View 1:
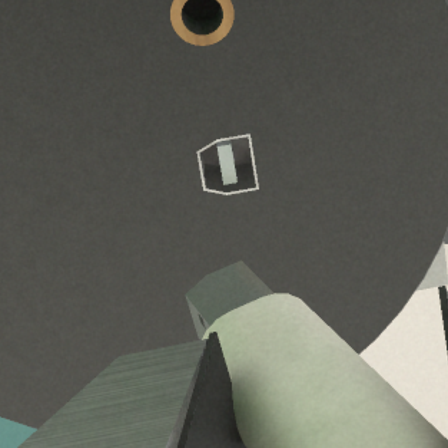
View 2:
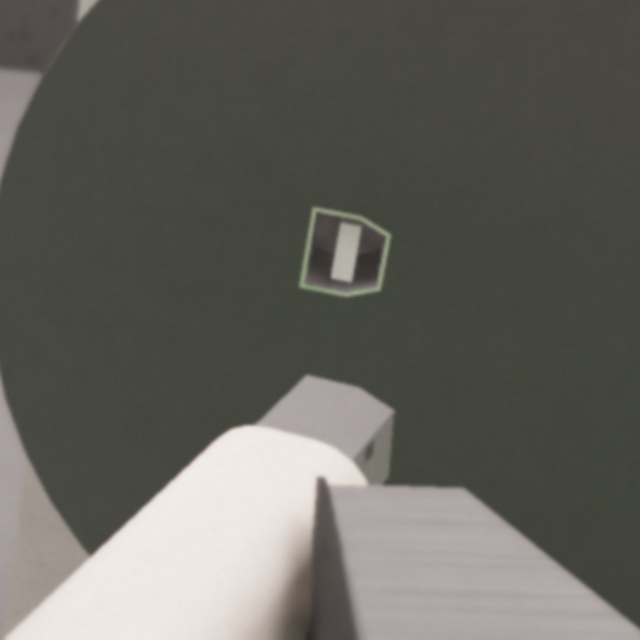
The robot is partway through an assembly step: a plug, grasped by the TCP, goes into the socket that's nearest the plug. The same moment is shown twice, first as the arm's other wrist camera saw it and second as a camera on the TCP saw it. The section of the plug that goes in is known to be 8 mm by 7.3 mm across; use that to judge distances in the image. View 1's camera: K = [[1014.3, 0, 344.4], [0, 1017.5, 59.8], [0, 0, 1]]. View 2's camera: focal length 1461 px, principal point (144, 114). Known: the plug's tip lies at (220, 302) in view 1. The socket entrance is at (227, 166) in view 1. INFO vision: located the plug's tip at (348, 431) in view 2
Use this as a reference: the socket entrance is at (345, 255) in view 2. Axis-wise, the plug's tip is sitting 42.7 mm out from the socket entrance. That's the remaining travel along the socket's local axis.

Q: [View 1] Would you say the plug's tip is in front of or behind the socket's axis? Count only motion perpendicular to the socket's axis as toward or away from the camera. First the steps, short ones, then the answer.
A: View 1: leading end at (220, 302), socket at (227, 166)
View 2: leading end at (348, 431), socket at (345, 255)
Let g be the gap along the axis, d the offset away from view 1's camera, and s the offset to the right in view 1
s ≈ -2.6 mm
In view 1 it looks 15.4 mm out along the axis: 0.33 g + 0.94 d + 0.02 s = 15.4
In view 2 it looks 13.6 mm out along the axis: 0.35 g - 0.94 d - 0.06 s = 13.6
Solving: g = 42.5 mm, d = 1.5 mm
Final answer: Behind
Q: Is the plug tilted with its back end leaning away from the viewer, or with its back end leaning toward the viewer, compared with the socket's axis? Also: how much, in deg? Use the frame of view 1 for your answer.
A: 2 degrees toward
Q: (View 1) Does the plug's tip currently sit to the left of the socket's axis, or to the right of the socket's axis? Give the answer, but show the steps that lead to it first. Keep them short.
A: Leading end at (220, 302), socket at (227, 166)
Gap along the axis ≈ 42.7 mm
Pushed straight in, it lands at (211, 176)
Its miss has a component of 17.0 px to the left
Scale that way ≈ 6.45 px/mm
Offset = 17.0 / 6.45 = 2.6 mm
Final answer: Left
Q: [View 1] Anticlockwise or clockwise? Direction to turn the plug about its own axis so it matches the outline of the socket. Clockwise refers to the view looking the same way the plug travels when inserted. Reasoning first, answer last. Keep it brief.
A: Across its leading end, its midline runs from (191, 315) to (249, 289)
Matched to the socket, that would run from (190, 312) to (249, 292)
So it's rolled about 6° anticlockwise
Final answer: Clockwise
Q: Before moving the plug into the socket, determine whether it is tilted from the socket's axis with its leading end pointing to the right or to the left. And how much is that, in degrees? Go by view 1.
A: 17 degrees left
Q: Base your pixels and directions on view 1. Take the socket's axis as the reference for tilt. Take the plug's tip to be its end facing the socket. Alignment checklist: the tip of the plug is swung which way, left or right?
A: left
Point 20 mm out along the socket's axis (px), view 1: (233, 214)
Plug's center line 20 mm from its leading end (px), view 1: (284, 377)
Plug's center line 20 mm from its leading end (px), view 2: (245, 547)
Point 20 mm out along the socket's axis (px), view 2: (332, 327)
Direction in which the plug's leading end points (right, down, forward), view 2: [0.47, -0.21, 0.86]
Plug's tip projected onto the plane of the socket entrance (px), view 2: (372, 249)
